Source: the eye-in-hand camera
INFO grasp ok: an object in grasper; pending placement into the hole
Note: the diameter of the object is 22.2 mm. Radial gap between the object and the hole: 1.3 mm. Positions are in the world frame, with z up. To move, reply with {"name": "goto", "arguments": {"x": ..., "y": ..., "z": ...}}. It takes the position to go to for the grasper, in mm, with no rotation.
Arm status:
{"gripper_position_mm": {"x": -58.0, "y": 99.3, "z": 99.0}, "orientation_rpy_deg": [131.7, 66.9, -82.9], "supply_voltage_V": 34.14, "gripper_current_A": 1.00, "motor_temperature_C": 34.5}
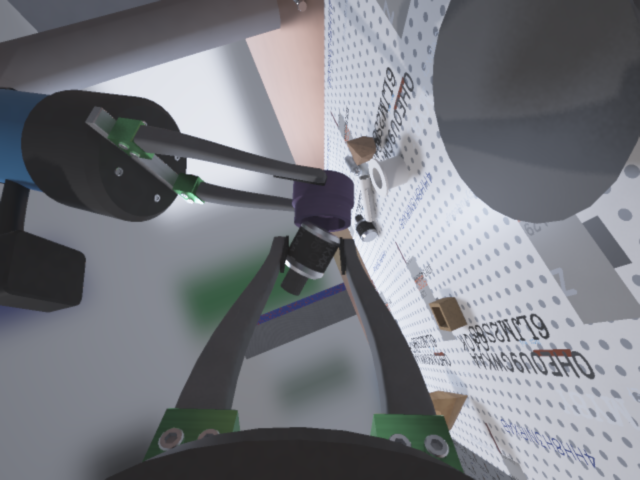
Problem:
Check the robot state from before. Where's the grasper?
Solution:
{"x": -58.0, "y": 99.3, "z": 99.0}
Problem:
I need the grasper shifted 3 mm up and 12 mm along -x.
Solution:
{"name": "goto", "arguments": {"x": -70.0, "y": 99.3, "z": 102.0}}
